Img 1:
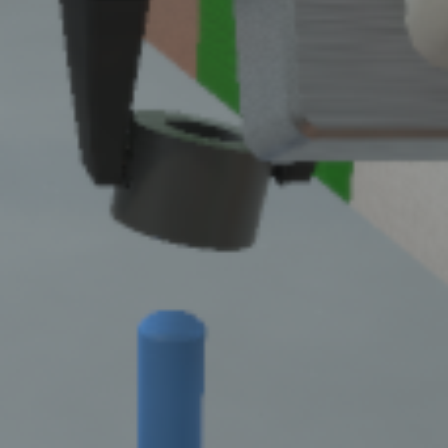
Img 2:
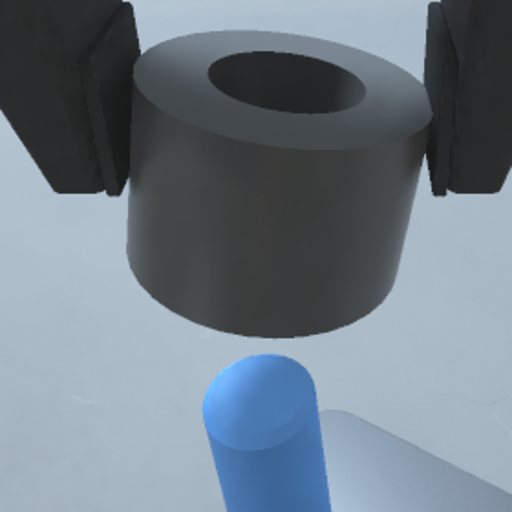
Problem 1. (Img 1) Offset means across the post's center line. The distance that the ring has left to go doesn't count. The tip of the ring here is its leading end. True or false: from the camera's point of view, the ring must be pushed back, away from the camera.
False
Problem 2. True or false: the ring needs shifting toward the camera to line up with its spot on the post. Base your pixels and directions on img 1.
True
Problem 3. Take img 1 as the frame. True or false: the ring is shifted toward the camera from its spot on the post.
False
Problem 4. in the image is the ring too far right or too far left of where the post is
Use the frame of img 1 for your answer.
too far right
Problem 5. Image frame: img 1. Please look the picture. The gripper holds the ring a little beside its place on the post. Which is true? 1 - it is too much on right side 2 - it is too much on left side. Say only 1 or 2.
1
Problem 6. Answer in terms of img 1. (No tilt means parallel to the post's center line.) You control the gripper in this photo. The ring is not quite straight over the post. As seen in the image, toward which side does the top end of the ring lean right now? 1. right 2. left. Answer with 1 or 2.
1
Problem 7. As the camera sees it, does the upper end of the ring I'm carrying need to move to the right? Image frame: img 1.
No
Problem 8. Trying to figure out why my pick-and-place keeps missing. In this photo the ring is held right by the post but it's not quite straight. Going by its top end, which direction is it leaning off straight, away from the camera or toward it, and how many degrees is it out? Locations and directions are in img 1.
Away from the camera, 9°
